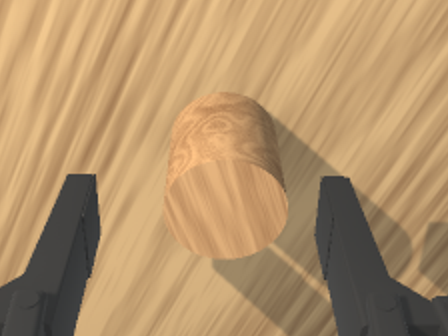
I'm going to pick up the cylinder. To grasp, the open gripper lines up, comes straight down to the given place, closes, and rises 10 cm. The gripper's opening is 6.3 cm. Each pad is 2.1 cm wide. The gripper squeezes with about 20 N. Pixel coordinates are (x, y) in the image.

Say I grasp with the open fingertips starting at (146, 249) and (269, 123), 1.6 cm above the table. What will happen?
It's held firmly, and lifts cleanly.
